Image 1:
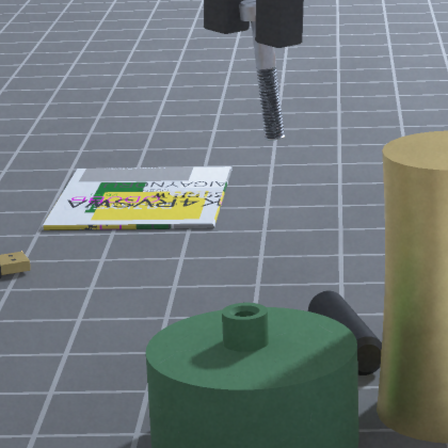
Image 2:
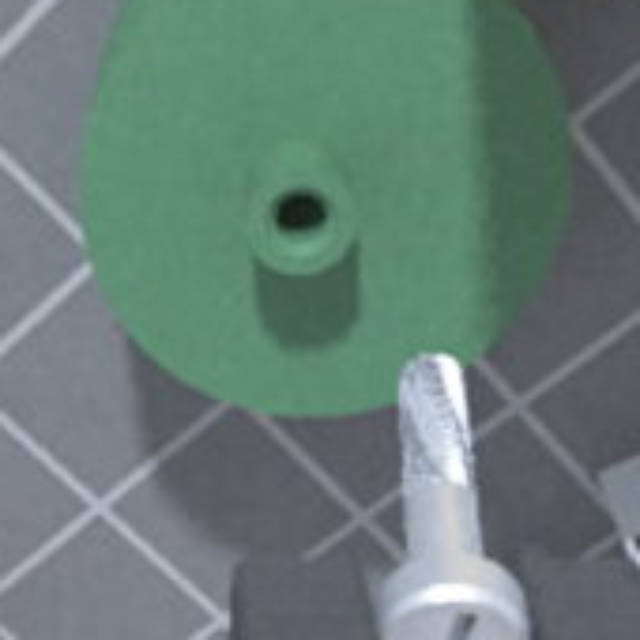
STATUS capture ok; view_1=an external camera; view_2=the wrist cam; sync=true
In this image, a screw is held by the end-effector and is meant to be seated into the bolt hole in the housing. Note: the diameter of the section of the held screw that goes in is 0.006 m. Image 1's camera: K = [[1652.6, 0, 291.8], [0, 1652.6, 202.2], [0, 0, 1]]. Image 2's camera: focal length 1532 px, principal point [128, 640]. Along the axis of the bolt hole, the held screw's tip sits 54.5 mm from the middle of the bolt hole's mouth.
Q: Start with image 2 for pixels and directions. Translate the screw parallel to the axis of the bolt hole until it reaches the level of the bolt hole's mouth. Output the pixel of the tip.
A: [382, 176]
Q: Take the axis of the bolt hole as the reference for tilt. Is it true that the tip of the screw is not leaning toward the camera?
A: No
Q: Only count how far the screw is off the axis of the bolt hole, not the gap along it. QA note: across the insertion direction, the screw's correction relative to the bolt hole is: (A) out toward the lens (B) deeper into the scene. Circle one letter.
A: B
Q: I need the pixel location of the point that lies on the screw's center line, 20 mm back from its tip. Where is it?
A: [440, 500]
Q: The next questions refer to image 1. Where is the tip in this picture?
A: [274, 137]
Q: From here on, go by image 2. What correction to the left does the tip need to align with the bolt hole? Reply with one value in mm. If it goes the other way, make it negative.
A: 10.6
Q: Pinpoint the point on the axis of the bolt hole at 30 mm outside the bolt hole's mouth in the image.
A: [312, 325]
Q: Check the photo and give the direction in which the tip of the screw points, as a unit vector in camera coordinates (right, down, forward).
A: [0.12, -0.63, 0.77]
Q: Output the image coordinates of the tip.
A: [431, 381]
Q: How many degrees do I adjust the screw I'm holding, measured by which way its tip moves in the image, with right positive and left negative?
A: -4.3°
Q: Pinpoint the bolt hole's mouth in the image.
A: [301, 222]
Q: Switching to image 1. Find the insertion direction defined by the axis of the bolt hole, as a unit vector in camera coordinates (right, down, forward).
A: [0.03, 0.95, 0.31]
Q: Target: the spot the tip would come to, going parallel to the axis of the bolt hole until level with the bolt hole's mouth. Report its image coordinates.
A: [280, 313]
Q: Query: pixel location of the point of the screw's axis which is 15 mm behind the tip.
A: [268, 87]
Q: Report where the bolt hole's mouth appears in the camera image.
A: [244, 311]
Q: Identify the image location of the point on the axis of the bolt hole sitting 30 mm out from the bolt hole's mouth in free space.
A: [240, 216]
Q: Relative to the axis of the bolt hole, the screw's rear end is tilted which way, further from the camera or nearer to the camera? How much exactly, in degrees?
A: 0.9° further
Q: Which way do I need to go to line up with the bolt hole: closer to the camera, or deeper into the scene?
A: Deeper into the scene.
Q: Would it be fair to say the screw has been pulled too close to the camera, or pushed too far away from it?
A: pulled
